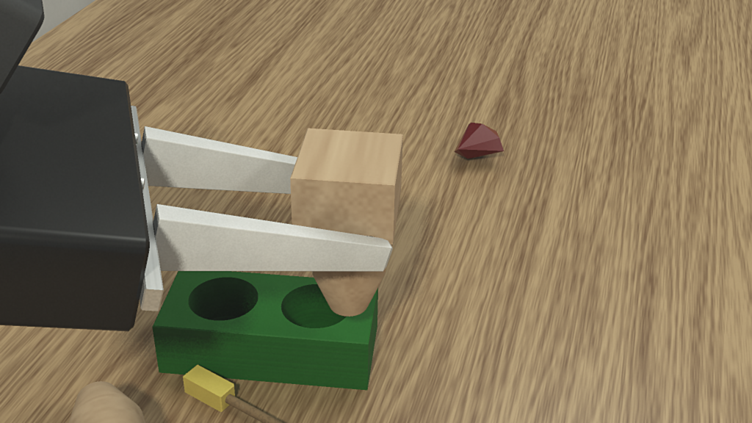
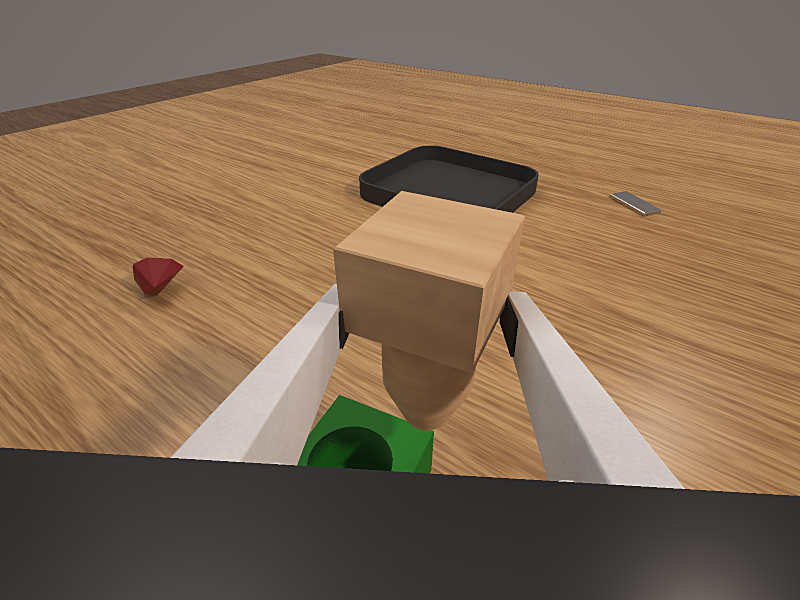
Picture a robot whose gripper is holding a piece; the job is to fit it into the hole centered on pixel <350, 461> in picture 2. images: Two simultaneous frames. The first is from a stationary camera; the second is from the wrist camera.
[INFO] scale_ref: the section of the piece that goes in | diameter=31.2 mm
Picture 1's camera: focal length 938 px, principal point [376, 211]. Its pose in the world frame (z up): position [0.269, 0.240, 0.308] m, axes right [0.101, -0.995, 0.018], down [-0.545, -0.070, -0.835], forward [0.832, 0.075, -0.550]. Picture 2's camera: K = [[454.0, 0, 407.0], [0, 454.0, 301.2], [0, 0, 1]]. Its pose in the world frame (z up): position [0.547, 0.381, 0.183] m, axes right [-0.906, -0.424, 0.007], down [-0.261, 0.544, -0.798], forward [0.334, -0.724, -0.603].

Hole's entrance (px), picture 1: [316, 305]
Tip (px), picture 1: [348, 304]
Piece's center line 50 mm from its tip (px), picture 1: [348, 207]
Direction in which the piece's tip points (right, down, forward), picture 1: [-0.02, 0.84, 0.55]
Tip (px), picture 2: [426, 411]
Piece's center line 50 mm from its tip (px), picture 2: [431, 303]
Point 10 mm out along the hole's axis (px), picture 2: [348, 445]
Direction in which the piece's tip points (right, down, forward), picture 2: [-0.01, 0.80, 0.60]
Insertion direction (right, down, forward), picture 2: [-0.01, 0.80, 0.60]
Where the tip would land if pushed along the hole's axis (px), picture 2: [424, 446]
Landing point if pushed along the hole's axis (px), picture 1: [348, 341]

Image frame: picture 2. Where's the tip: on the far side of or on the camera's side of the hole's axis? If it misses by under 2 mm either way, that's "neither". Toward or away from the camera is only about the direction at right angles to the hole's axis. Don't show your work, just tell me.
Far side

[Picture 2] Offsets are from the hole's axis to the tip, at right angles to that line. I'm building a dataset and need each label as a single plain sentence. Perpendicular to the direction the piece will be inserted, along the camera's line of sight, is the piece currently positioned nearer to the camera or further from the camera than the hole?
It is positioned further from the camera.
